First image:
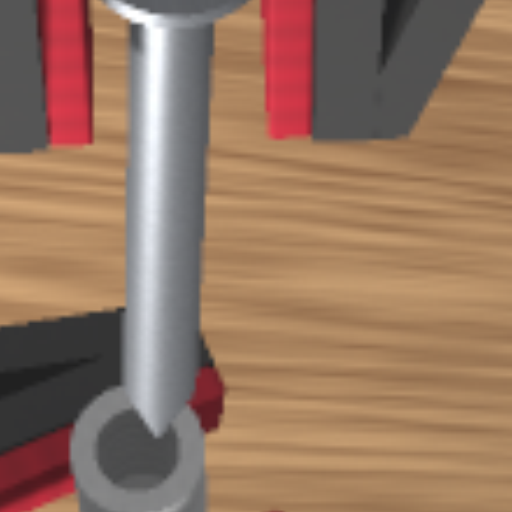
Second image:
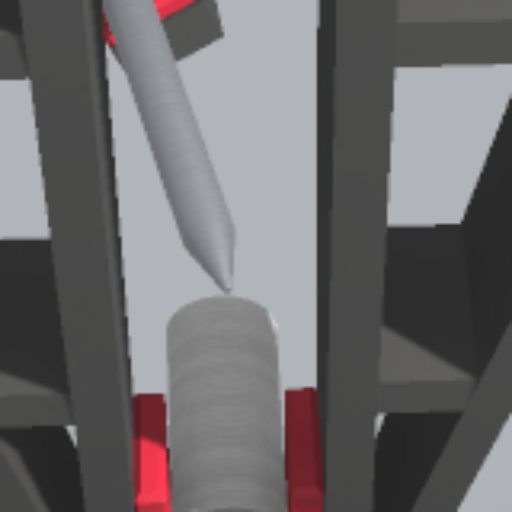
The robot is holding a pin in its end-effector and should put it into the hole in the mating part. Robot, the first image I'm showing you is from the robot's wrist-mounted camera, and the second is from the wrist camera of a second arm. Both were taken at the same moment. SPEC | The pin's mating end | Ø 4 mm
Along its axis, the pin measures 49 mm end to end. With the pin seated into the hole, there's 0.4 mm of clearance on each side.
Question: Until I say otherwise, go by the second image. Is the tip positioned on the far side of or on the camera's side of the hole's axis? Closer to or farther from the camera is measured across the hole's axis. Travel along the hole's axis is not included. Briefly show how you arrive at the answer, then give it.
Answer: The second image: tip at (227, 290), hole at (221, 330)
The first image: tip at (158, 432), hole at (137, 449)
Let g be the gap along the axis, d the offset away from the second image's camera, and s the offset to the right in the second image
s ≈ 0.6 mm
In the second image it looks 2.9 mm out along the axis: 0.79 g - 0.61 d = 2.9
In the first image it looks 1.3 mm across the axis (right is positive): 0.95 d + 0.31 s = 1.3
Solving: g = 4.6 mm, d = 1.2 mm
=> Far side

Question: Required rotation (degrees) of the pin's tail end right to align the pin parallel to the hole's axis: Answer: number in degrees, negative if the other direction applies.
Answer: 12

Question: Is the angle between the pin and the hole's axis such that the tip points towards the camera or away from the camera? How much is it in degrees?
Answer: 7 degrees towards

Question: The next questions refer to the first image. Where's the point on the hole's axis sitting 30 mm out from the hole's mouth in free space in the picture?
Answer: (122, 308)

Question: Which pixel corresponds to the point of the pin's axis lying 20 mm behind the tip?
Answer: (164, 253)

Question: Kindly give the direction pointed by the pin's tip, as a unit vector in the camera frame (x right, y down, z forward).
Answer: [-0.04, 0.56, 0.83]

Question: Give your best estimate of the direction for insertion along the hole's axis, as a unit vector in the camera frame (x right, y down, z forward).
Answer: [0.00, 0.35, 0.94]

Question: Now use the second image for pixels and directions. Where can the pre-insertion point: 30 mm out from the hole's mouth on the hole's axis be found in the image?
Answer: (208, 23)

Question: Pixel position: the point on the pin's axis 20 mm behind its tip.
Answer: (167, 116)

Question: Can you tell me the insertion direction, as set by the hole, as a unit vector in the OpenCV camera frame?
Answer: [0.06, 0.84, -0.54]

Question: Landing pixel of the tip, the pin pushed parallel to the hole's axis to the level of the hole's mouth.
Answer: (230, 340)

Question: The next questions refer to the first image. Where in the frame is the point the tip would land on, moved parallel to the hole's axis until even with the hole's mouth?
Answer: (159, 450)

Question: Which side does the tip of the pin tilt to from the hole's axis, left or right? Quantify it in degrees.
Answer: 2 degrees left

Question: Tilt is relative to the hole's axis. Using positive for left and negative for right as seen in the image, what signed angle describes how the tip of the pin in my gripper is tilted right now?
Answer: 2°
